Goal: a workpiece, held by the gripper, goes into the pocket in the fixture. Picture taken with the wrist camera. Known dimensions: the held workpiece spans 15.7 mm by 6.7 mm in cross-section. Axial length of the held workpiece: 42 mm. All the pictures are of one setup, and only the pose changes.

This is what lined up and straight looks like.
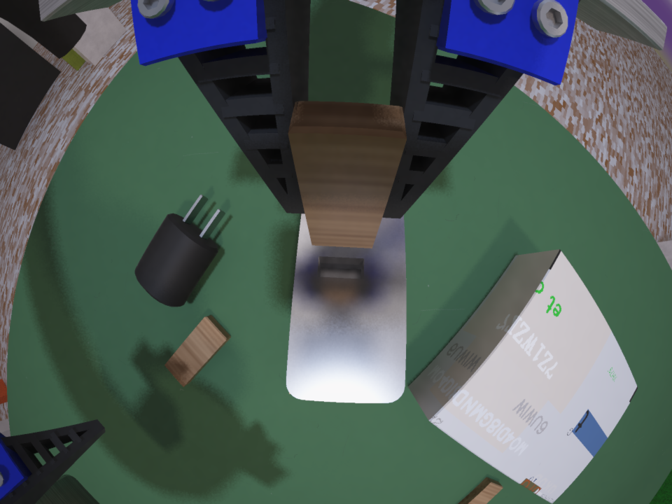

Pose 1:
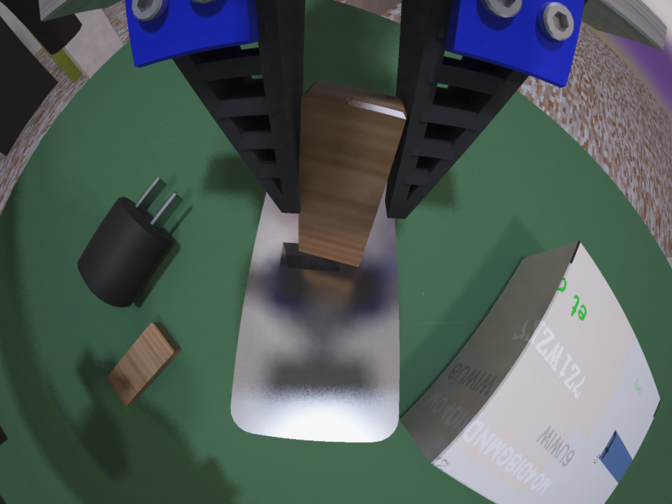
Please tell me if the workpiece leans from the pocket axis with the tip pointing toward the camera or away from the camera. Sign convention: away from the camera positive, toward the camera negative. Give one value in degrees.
-7.1
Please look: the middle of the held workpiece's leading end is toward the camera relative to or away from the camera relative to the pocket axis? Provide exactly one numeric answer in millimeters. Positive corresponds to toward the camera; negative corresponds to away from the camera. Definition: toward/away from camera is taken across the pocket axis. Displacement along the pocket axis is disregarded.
1
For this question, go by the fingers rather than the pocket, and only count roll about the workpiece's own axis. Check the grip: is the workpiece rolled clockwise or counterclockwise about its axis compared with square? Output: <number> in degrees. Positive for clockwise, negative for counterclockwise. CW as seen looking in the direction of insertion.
10.8
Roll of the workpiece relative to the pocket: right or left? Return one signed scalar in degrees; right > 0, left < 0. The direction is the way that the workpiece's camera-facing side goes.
-11.5
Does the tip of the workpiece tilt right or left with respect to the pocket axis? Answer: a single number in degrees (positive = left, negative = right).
3.3
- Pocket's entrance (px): x=311, y=256
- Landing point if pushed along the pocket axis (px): x=330, y=258
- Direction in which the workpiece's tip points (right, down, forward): [-0.11, 0.56, 0.82]

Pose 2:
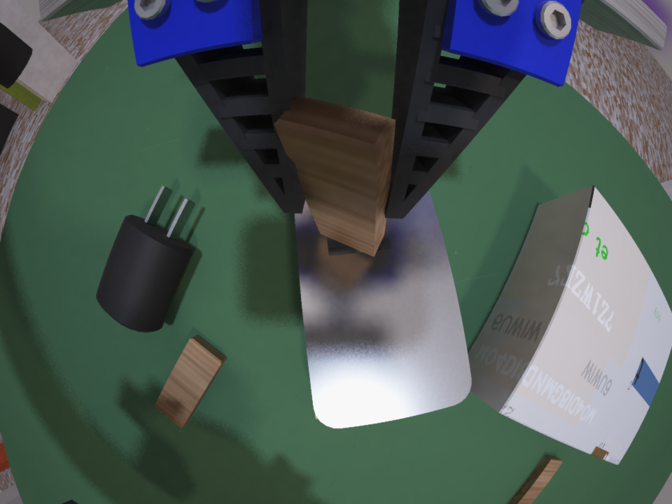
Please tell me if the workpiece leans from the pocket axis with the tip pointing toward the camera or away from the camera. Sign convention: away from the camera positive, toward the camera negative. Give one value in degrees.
1.9
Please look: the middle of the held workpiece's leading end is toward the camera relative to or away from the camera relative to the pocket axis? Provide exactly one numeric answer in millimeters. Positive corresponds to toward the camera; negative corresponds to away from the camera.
0
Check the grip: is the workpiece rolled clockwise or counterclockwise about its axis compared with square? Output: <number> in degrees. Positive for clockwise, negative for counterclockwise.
23.6
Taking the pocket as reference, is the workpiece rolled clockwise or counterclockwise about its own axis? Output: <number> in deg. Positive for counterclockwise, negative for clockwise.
-33.7
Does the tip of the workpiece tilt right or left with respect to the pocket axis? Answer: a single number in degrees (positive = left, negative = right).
-6.2
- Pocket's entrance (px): x=358, y=239
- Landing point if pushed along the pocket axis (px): x=351, y=236
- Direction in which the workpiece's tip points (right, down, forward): [0.11, 0.33, 0.94]

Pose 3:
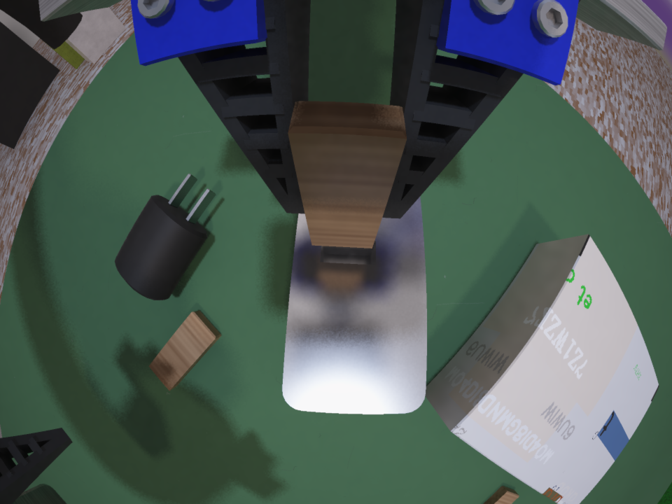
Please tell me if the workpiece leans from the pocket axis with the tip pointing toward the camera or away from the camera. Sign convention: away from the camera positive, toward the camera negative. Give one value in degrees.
0.0
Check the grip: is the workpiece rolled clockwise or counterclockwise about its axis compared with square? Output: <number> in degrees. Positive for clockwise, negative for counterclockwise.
0.0
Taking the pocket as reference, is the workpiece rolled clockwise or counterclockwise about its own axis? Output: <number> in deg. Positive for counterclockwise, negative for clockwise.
0.0
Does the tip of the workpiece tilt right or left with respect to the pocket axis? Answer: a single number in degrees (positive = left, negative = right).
0.0
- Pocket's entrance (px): x=348, y=251
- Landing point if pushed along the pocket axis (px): x=341, y=251
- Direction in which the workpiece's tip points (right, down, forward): [-0.01, 0.35, 0.94]

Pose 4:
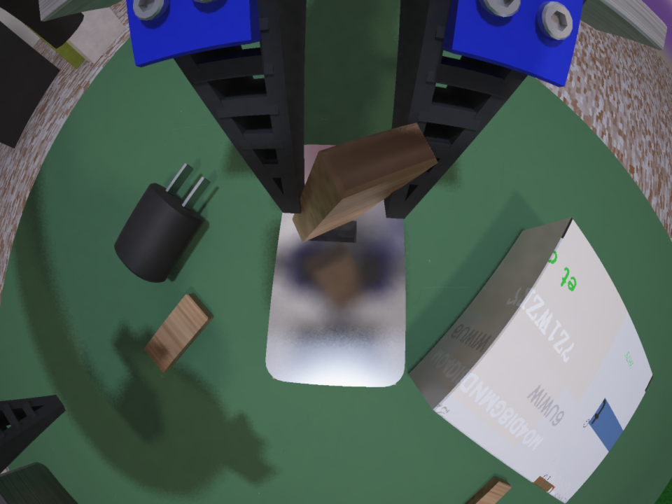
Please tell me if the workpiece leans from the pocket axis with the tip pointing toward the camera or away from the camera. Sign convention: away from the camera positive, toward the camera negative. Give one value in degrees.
15.5
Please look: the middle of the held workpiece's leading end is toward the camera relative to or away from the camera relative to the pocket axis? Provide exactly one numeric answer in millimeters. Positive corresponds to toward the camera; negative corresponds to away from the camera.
4
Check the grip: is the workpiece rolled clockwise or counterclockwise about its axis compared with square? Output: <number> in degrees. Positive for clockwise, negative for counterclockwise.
-28.8
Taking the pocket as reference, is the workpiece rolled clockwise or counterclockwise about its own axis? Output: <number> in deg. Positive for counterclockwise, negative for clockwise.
30.5
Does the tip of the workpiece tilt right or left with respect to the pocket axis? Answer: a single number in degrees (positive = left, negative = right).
12.3
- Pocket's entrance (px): x=330, y=230
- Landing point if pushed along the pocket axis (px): x=325, y=241
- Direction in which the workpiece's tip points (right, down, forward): [-0.24, 0.10, 0.97]

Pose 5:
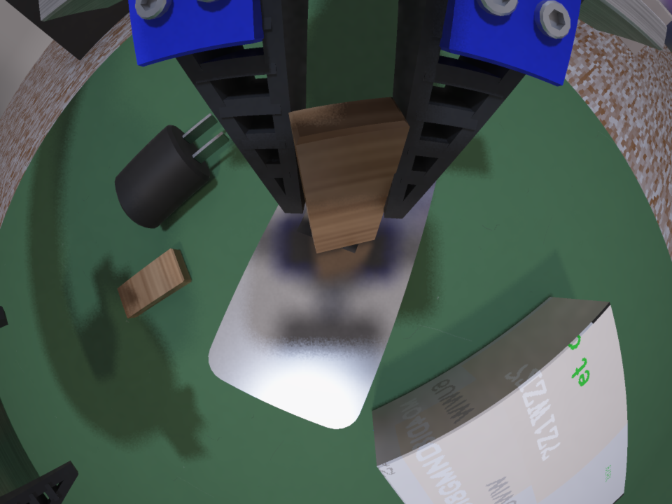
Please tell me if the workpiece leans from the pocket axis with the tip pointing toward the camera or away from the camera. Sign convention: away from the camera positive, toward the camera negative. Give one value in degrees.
-1.0
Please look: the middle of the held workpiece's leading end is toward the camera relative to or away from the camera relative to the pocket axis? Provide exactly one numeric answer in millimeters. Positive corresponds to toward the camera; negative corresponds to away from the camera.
2
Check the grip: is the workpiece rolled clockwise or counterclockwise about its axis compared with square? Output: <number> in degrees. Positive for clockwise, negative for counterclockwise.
-17.4
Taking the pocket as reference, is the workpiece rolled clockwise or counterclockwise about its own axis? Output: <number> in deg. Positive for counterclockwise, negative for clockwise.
35.8
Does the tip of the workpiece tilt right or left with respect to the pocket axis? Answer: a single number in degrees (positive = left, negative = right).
-1.3
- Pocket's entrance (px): x=330, y=229
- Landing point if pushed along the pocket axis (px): x=342, y=236
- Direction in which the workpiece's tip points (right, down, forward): [-0.01, 0.35, 0.94]

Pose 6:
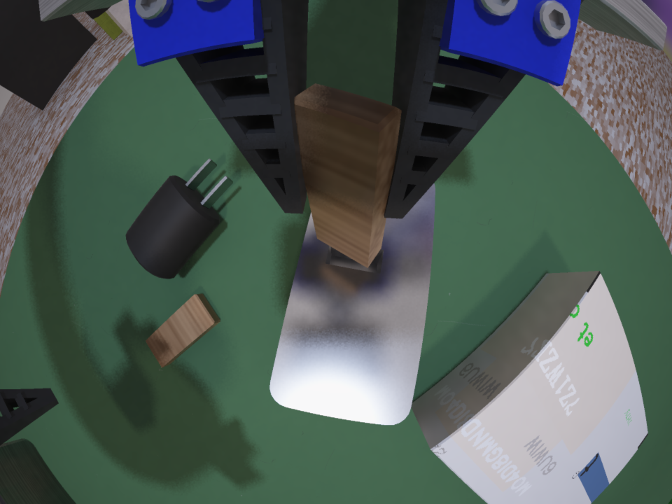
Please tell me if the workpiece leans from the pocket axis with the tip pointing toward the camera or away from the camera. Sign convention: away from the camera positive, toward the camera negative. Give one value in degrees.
-7.6
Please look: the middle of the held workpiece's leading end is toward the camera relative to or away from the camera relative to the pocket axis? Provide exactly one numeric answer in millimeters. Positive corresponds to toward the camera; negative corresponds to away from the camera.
1
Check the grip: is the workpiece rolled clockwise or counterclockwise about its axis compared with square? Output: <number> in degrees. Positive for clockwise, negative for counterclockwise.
31.7
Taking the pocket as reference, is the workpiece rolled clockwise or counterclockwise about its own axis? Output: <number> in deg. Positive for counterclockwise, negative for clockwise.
-23.3
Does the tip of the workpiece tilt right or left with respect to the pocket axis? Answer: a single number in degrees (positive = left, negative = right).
-4.4
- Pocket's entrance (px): x=355, y=256
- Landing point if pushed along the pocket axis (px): x=347, y=259
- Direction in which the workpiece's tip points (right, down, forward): [0.05, 0.48, 0.88]
